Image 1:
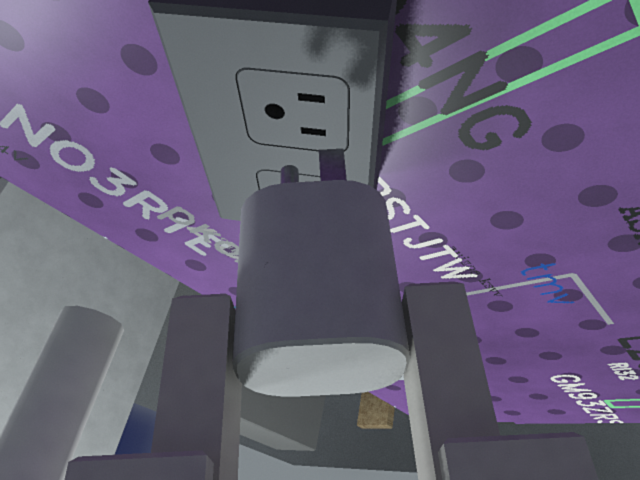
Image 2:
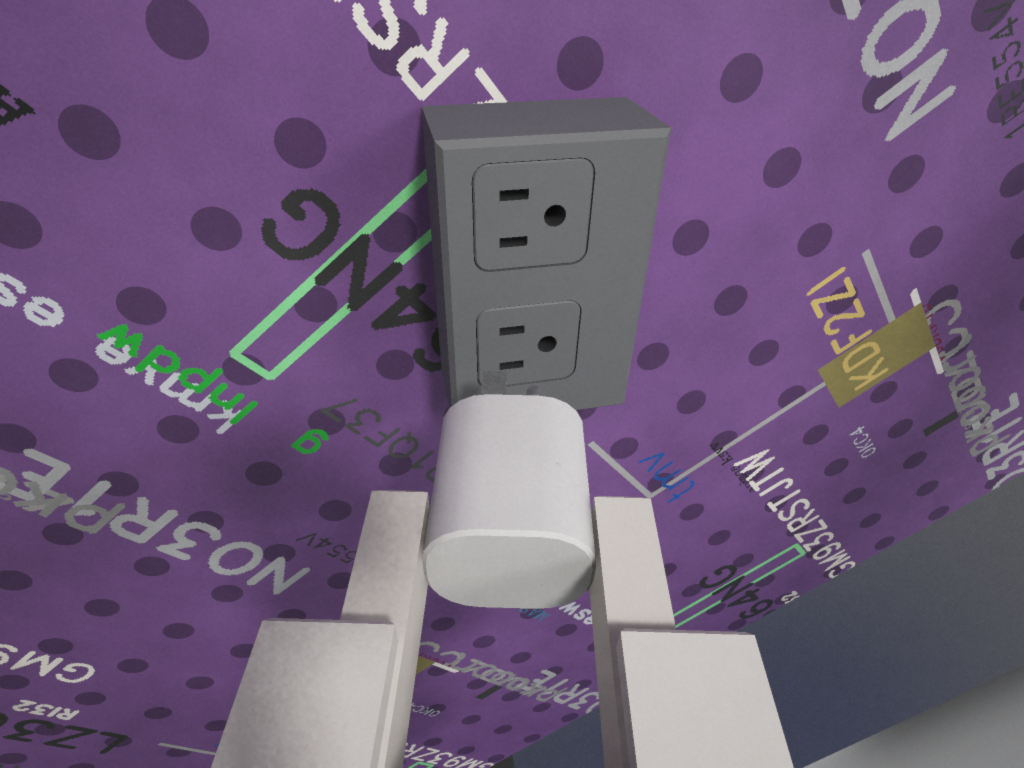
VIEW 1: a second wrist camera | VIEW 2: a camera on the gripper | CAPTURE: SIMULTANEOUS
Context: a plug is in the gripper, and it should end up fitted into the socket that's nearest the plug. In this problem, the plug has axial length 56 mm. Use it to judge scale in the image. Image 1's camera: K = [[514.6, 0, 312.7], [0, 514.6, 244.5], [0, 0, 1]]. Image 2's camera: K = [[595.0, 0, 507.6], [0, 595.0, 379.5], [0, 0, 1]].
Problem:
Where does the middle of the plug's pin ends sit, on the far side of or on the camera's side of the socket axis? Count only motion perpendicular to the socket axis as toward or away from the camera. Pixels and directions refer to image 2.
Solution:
Camera's side
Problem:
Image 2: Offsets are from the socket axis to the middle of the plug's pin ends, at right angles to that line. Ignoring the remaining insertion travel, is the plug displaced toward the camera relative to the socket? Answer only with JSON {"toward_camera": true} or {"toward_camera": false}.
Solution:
{"toward_camera": true}
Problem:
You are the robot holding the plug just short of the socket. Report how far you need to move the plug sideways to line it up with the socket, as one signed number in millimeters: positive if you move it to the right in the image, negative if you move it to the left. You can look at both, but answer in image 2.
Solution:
+8.4 mm
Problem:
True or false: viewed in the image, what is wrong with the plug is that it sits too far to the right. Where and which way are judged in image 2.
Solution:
False
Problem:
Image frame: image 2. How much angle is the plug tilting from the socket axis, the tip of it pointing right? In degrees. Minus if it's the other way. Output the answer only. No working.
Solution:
13
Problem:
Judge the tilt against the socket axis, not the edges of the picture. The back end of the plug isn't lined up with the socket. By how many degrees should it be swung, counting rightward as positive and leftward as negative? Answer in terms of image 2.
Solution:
+13°
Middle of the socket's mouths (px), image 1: (294, 113)
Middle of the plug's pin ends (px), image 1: (311, 168)
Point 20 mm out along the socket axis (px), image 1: (278, 166)
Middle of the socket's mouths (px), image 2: (528, 346)
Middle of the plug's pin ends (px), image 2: (513, 390)
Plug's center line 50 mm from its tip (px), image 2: (509, 549)
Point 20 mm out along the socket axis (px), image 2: (545, 387)
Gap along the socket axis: 19.5 mm
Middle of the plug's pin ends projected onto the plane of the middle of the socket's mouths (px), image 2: (499, 349)
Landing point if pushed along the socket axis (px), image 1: (325, 116)
